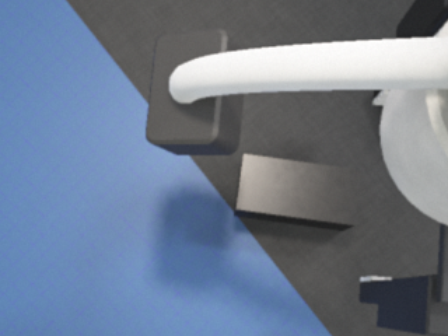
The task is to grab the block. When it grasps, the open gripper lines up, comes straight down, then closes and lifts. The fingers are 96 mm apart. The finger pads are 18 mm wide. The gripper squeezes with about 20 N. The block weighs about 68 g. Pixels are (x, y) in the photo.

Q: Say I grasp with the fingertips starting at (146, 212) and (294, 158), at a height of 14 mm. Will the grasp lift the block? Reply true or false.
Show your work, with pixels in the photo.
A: Way in: a finger hits the block at (305, 164).
Answer: false
